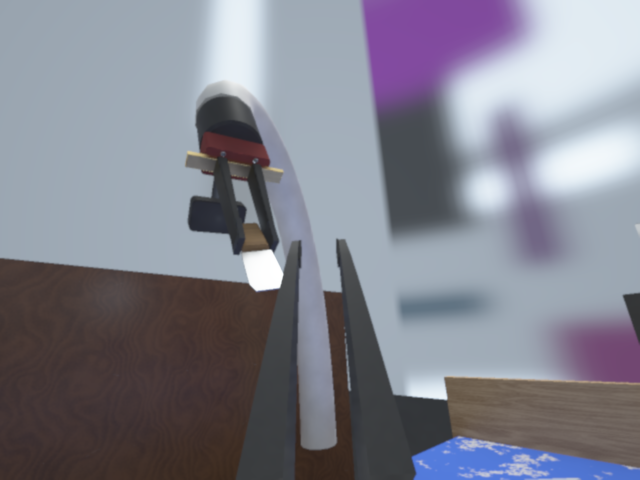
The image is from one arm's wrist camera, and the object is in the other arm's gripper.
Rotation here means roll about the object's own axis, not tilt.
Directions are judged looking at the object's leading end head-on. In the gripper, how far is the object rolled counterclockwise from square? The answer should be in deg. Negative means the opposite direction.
13
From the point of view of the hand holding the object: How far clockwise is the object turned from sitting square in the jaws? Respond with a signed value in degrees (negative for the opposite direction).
13
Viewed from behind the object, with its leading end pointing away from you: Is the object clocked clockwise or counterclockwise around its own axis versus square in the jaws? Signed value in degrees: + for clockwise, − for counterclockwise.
13
